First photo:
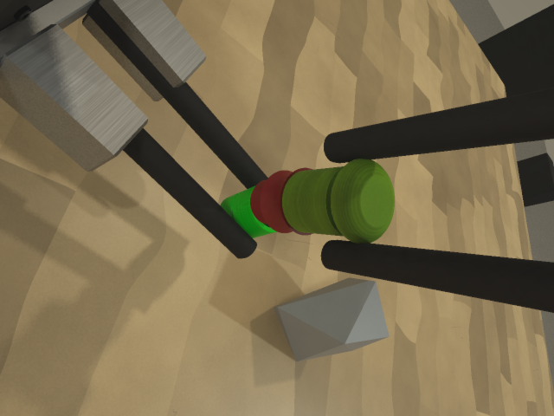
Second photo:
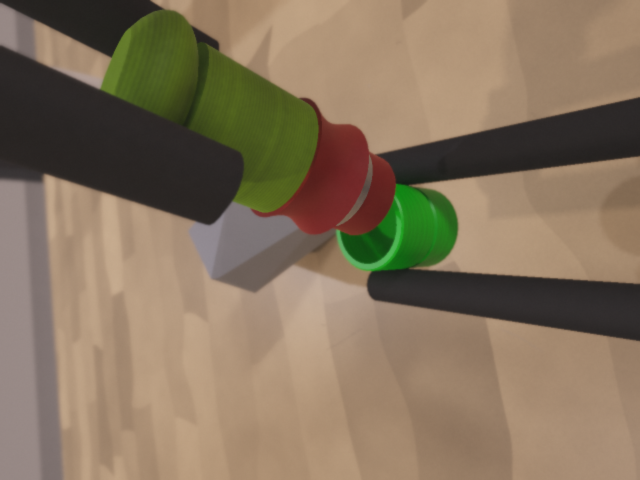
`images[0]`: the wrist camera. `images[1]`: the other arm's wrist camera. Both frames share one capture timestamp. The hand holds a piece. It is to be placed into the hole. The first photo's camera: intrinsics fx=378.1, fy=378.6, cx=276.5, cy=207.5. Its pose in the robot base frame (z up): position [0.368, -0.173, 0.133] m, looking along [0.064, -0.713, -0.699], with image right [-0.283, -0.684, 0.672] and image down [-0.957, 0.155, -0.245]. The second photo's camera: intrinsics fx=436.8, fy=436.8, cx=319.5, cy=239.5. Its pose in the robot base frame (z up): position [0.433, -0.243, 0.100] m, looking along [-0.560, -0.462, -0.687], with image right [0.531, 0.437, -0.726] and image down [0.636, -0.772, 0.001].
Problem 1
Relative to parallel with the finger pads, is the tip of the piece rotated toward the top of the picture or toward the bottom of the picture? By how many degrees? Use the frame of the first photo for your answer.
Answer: 0°
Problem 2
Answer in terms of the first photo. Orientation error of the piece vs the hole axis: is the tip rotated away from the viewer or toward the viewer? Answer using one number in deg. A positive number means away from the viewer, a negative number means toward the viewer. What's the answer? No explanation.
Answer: 11
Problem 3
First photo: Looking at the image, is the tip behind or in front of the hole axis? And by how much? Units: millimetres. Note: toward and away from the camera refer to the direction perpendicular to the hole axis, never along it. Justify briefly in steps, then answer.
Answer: The first photo: tip at (267, 201), hole at (270, 207)
The second photo: tip at (365, 197), hole at (366, 226)
Let g be the gap along the axis, d the offset away from the first photo's camera, and s the offset downward in the first photo
s ≈ -2.4 mm
In the first photo it looks -0.5 mm out along the axis: 0.72 g + 0.7 d + 0.01 s = -0.5
In the second photo it looks -6.1 mm across the axis (down is positive): 0.85 d - 0.53 s = -6.1
Solving: g = 7.8 mm, d = -8.7 mm
Answer: 8.7 mm in front
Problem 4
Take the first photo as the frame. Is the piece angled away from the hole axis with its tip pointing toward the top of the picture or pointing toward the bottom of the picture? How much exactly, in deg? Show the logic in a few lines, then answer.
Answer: Tip at (267, 201)
50 mm back along its center line: (372, 201)
If it were straight, that would be at (382, 161)
The difference has a component of 34.0 px toward the bottom of the picture
At about 3.48 px/mm, that's 34.0 / 3.48 = 9.8 mm
Its back end leans asin(9.8 / 50) = 11° that way, so its tip points toward the top of the picture
Answer: 11° up
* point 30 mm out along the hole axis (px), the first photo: (327, 188)
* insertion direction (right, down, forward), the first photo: [-0.69, 0.23, 0.69]
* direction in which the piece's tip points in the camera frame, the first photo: [-0.61, -0.01, 0.80]
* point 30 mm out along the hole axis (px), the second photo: (259, 222)
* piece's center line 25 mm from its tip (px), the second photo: (268, 151)
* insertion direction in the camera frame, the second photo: [0.74, 0.00, 0.67]
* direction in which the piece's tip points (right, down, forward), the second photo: [0.75, 0.27, 0.60]
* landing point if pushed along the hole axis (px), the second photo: (389, 199)
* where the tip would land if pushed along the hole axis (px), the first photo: (254, 206)
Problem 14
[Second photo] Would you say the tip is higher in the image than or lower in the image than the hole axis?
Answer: higher
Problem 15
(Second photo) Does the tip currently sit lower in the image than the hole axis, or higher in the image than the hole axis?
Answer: higher
